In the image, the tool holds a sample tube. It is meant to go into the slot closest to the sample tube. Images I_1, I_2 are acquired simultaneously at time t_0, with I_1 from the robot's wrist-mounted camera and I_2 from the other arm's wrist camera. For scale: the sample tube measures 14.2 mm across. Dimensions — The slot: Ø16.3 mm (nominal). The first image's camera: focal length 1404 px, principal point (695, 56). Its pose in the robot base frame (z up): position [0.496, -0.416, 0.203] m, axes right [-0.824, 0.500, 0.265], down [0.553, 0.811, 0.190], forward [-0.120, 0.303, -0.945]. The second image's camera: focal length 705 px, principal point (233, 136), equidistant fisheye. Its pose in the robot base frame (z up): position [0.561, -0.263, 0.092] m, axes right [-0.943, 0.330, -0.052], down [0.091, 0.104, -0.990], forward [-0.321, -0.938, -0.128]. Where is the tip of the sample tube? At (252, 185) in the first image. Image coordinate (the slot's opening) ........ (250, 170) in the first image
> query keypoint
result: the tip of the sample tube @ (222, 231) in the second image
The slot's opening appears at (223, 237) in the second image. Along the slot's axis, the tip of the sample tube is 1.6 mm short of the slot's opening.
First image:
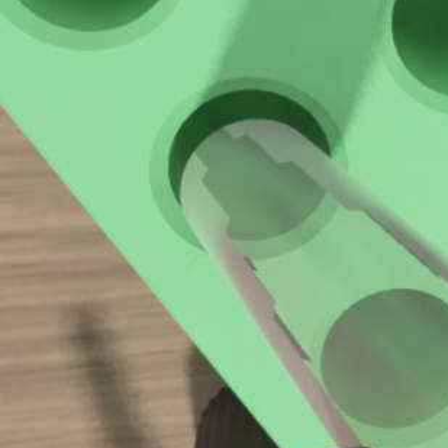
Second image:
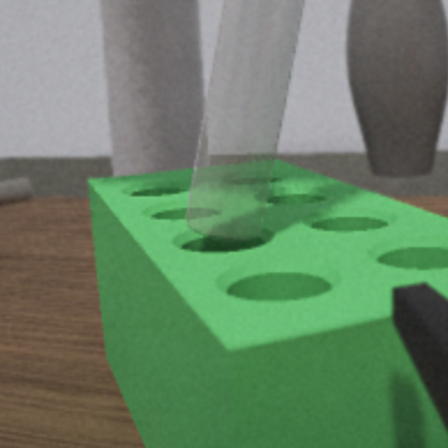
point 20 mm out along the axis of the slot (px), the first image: (242, 229)
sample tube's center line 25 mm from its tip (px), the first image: (310, 250)
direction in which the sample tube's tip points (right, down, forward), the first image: [-0.48, -0.14, 0.87]
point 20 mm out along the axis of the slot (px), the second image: (217, 132)
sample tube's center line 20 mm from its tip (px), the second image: (241, 126)
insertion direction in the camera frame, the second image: [0.05, 0.99, 0.13]
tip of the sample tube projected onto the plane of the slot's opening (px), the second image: (222, 239)
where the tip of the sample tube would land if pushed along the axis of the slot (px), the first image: (252, 181)
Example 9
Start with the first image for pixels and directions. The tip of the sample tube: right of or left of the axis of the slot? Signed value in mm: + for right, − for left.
0
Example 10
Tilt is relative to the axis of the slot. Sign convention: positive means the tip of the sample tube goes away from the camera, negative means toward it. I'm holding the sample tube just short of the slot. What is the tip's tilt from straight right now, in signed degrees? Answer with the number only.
4
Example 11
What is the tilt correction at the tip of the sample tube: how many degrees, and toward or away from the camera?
4° toward the camera
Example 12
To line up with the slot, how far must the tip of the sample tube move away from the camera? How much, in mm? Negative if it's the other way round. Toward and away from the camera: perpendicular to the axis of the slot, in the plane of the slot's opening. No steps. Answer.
-1
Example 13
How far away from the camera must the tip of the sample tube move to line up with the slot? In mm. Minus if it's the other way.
-1
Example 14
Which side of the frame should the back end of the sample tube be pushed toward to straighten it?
Left
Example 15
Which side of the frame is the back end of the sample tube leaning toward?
Right
